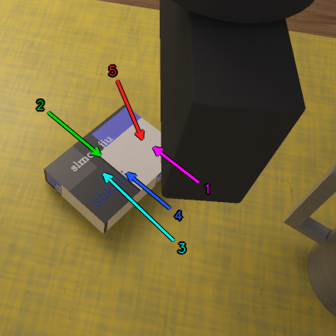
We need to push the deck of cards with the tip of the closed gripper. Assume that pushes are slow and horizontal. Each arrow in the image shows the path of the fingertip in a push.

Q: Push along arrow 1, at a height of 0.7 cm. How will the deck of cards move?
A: It slides, and turns counterclockwise by about 30° (seen from above).

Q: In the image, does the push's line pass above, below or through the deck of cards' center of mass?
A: Above it

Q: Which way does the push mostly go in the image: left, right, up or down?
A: left
